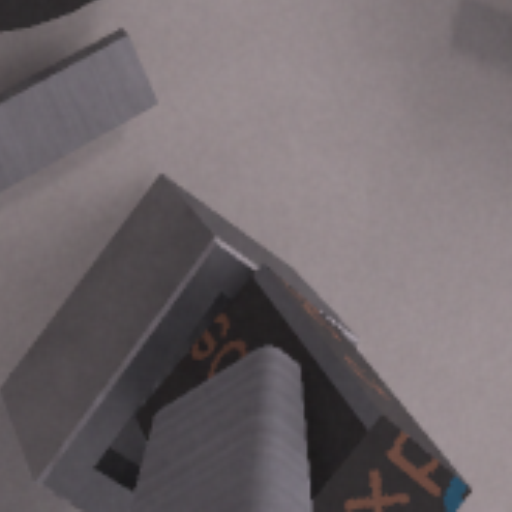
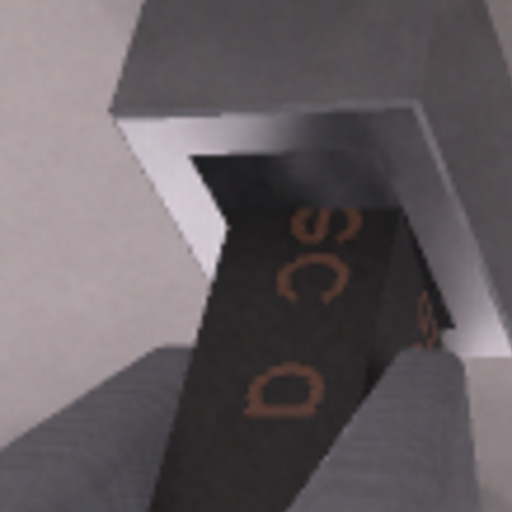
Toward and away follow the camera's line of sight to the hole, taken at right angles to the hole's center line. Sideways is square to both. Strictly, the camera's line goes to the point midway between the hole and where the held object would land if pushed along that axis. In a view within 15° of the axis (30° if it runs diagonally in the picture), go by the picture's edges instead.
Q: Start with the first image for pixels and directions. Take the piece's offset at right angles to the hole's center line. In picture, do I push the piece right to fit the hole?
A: No
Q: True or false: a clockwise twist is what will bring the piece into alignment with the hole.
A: False
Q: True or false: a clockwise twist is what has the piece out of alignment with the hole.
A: True
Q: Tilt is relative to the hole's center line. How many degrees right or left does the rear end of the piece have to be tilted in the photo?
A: 2.0° right.
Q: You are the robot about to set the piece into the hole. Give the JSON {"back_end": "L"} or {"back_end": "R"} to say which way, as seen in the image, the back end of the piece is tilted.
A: {"back_end": "L"}
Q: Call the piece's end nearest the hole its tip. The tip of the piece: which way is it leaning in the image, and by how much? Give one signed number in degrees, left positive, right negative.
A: -2.0°
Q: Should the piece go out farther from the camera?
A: Yes
